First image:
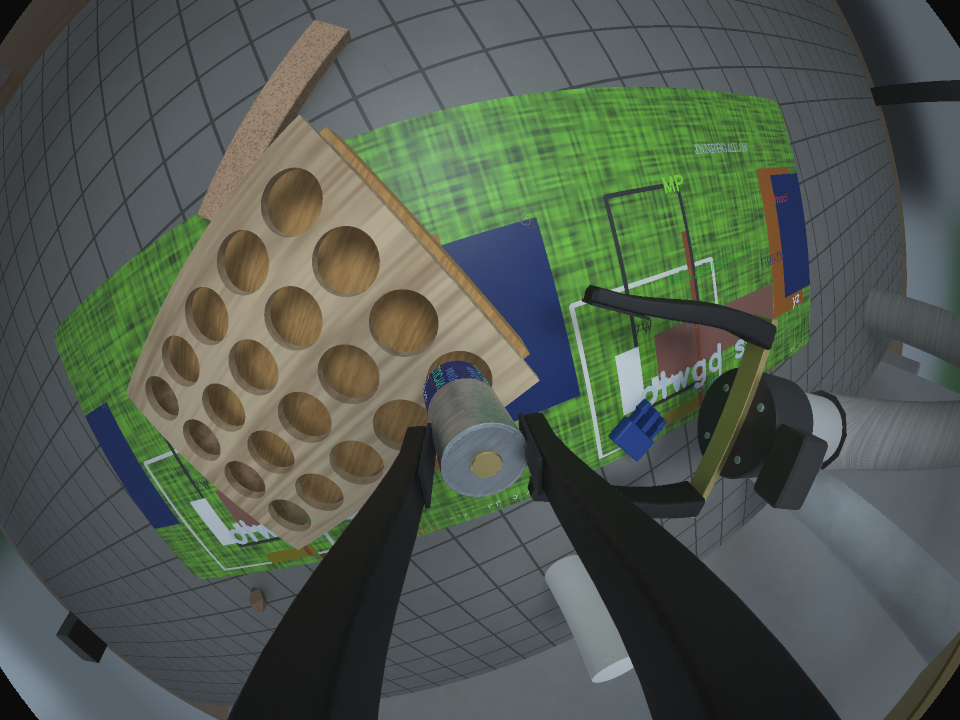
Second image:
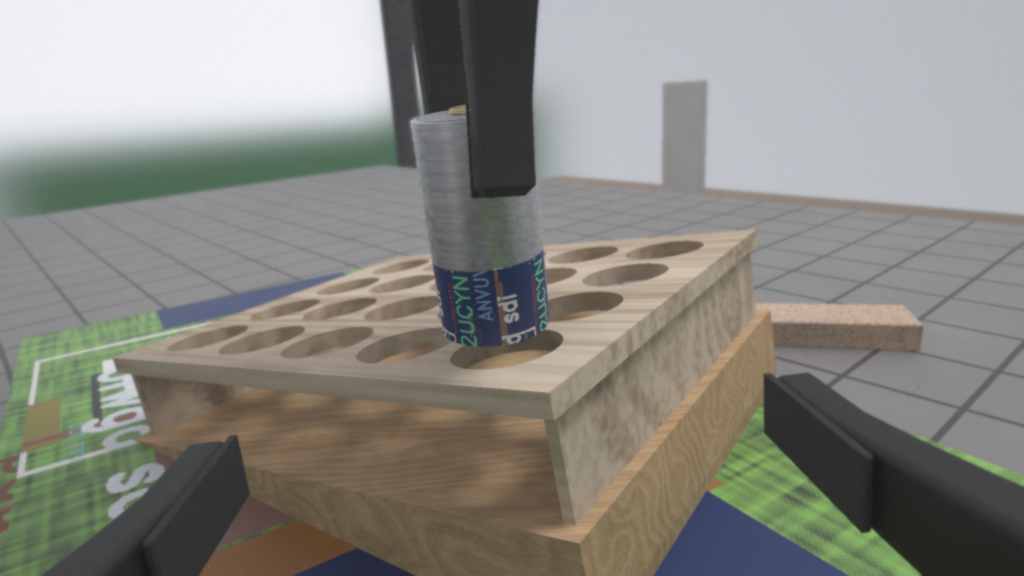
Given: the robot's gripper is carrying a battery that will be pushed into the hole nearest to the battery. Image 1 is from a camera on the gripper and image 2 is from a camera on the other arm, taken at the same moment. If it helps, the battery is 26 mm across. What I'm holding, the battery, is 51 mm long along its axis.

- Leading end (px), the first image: (455, 390)
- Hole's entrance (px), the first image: (459, 382)
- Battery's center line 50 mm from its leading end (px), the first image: (486, 463)
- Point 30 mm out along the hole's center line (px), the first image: (461, 420)
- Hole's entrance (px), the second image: (506, 347)
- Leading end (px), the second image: (496, 324)
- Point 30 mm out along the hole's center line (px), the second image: (482, 226)
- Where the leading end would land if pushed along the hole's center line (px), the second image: (500, 346)
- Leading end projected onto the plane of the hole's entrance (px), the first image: (455, 384)
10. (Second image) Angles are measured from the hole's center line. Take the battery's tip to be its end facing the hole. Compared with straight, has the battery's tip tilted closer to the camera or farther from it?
Farther from the camera.
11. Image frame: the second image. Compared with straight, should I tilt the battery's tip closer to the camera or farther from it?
Closer to the camera.
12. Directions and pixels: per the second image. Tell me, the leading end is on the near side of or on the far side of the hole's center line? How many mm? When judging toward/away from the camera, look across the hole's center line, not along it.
Far side, 2 mm
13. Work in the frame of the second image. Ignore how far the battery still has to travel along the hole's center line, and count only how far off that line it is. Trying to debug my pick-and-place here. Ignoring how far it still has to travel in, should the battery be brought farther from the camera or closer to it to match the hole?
Closer
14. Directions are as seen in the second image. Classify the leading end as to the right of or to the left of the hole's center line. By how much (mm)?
Left, 1 mm
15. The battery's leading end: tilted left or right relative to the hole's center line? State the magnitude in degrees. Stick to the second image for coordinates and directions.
Left, 4 degrees
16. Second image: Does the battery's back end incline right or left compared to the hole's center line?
Right
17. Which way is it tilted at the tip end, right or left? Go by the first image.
left
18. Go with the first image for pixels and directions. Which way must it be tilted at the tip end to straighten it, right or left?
right
